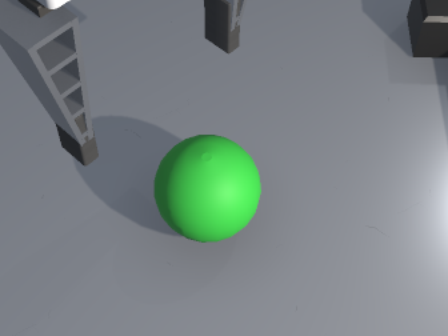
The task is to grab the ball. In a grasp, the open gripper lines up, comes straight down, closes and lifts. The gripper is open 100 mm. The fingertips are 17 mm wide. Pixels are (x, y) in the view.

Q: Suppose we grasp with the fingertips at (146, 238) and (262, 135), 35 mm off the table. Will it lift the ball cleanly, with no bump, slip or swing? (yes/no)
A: yes
